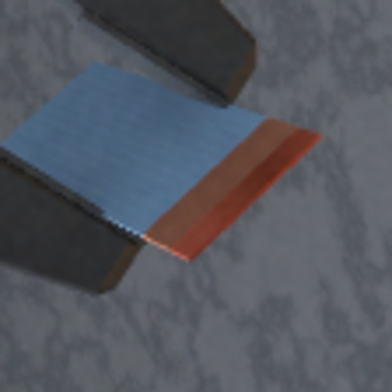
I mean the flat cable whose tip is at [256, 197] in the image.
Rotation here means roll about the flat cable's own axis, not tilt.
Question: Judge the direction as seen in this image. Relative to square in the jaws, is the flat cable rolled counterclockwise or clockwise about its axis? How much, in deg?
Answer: 16° clockwise
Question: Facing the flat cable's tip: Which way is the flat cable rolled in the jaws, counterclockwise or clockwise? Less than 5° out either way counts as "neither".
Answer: Clockwise
